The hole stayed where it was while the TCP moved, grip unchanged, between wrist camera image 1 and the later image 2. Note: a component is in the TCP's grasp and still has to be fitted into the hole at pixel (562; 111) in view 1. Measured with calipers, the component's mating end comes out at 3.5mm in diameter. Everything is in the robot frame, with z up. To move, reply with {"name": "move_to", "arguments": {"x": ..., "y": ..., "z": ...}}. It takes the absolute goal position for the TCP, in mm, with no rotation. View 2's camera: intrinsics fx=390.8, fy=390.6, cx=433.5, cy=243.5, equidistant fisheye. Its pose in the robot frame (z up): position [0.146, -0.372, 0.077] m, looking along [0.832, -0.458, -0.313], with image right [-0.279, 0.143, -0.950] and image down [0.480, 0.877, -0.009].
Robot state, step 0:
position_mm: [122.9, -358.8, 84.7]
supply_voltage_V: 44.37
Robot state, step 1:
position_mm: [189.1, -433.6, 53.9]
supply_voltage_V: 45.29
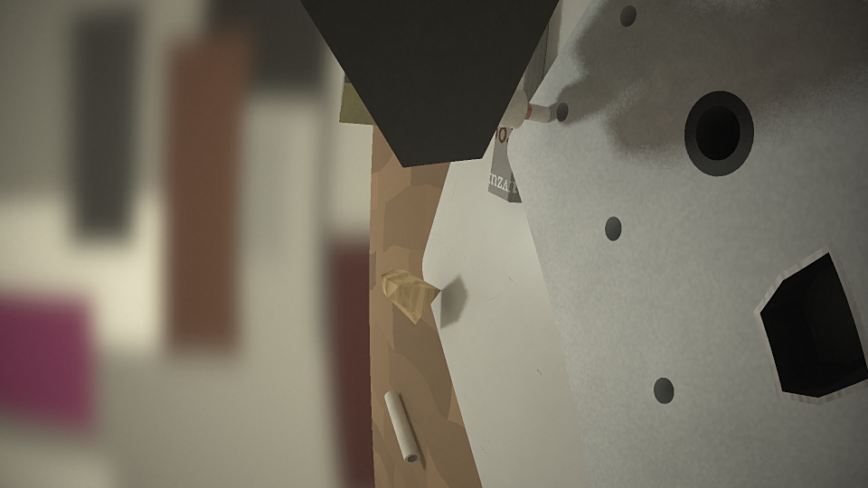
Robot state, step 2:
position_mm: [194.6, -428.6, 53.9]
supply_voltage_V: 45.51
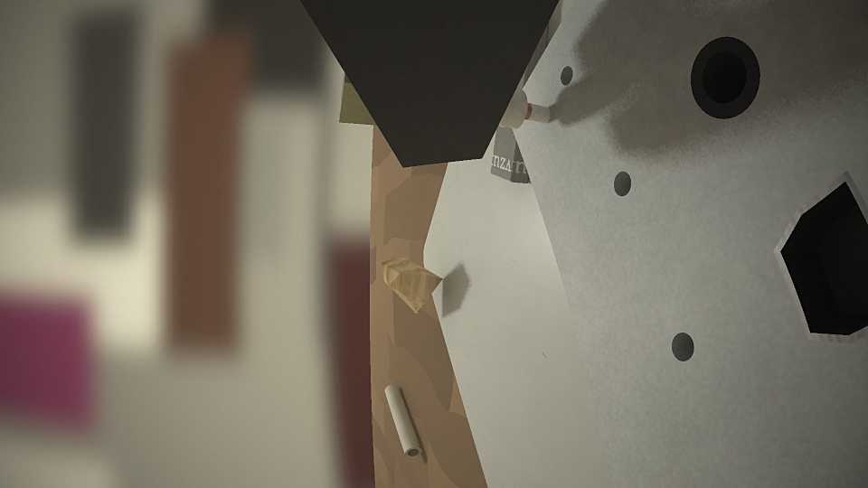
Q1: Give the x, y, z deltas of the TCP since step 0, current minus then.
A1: [71.7, -69.8, -30.8]
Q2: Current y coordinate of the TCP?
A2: -428.6 mm
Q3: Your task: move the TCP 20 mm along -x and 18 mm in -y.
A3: {"name": "move_to", "arguments": {"x": 174.6, "y": -446.6, "z": 53.9}}
